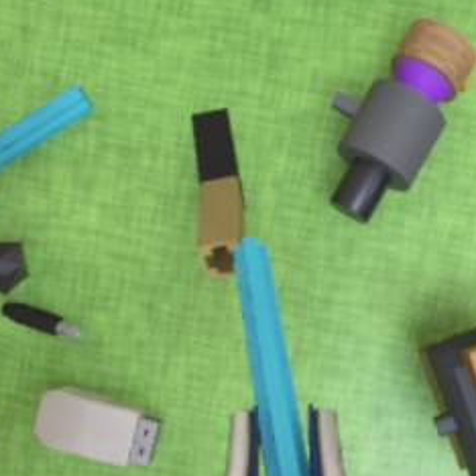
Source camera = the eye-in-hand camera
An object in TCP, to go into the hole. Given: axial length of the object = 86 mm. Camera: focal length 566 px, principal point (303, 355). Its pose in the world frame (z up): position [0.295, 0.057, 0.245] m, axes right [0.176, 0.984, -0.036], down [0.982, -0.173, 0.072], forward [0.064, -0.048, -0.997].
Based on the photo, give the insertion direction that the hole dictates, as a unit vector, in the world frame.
[-0.68, 0.00, -0.73]
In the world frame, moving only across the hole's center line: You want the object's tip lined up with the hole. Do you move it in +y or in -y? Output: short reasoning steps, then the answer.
Move right ≈ -9.2 mm, along [0.17, 0.97, -0.15]
Move away from the camera ≈ 17.9 mm, along [0.71, -0.23, -0.66]
y: -9.2 × 0.97 + 17.9 × -0.23 = -13.0 mm
So: -y
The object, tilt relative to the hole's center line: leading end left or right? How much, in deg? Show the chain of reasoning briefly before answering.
Leading end at (249, 249)
50 mm back along its center line: (271, 380)
If it were straight, that would be at (254, 364)
The difference has a component of 17.6 px right
At about 3.77 px/mm, that's 17.6 / 3.77 = 4.7 mm
Its rear end leans asin(4.7 / 50) = 5° that way, so its leading end points left
So: 5° left
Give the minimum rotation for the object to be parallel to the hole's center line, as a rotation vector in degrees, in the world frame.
[2, -10, -2]
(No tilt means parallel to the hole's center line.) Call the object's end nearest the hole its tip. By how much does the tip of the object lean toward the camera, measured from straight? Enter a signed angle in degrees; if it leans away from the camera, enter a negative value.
9°
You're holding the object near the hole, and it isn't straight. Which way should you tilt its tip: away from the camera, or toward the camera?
away
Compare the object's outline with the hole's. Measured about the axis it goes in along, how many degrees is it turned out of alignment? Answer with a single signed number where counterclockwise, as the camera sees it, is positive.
-11 degrees
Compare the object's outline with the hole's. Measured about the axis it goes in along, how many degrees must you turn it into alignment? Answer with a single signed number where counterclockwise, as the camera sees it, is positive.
+11 degrees
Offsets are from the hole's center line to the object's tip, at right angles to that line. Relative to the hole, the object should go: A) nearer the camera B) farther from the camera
B
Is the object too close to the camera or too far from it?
Too close
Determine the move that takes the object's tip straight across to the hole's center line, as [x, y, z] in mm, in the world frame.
[11.2, -13.1, -10.5]
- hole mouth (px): (222, 259)
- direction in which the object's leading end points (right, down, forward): [-0.17, -0.81, 0.55]
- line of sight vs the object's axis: 45°
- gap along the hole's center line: 18.6 mm
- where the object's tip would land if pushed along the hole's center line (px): (248, 217)
